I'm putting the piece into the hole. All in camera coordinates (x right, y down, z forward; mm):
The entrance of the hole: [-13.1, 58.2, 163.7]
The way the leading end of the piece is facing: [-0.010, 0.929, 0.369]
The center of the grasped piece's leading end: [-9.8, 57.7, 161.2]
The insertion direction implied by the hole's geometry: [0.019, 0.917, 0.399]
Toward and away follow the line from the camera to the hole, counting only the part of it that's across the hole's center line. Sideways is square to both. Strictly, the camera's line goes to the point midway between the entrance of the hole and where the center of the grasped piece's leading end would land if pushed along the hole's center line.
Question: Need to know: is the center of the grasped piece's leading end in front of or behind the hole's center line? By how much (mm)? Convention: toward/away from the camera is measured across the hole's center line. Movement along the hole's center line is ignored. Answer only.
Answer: in front, 2 mm
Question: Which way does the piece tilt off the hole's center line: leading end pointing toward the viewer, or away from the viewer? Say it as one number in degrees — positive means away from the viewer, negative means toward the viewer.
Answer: -2
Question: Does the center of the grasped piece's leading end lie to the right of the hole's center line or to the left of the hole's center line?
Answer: right
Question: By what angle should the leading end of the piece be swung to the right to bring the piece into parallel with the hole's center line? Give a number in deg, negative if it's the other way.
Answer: 2
